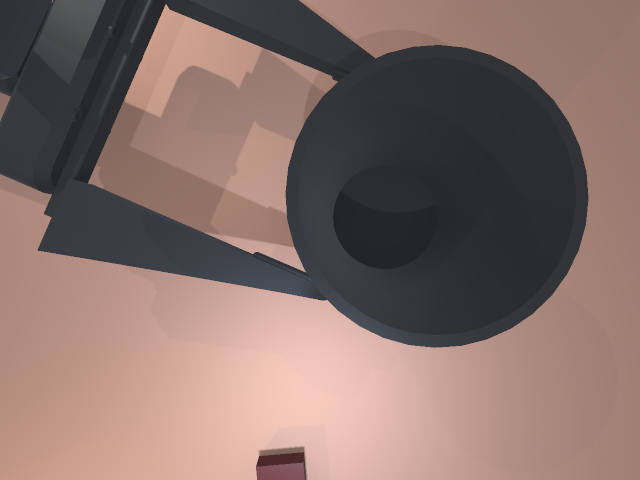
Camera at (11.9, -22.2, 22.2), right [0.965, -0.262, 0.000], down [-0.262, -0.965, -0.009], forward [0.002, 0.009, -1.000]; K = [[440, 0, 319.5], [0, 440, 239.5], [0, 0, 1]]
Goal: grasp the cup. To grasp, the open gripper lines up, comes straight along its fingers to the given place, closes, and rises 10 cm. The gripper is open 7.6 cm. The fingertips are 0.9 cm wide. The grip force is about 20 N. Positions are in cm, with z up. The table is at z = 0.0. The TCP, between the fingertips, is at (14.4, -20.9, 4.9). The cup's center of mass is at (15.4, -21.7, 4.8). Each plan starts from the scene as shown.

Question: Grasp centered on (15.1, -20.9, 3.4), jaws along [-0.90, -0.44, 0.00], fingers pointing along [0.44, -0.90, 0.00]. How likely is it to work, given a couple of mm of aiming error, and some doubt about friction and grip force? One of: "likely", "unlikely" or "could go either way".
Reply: likely

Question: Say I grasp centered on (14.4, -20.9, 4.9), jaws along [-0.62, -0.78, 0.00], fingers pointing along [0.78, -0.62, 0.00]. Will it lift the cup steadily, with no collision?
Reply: Yes

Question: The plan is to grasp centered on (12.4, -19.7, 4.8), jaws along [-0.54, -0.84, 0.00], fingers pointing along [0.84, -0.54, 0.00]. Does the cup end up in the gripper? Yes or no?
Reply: No

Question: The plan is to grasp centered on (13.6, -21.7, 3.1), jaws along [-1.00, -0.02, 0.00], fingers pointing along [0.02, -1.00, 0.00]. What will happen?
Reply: A finger hits the cup on the way in.

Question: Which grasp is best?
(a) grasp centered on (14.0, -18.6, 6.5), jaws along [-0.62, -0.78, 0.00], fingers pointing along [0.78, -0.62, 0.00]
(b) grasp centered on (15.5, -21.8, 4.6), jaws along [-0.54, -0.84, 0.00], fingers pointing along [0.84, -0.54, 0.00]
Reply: (b)
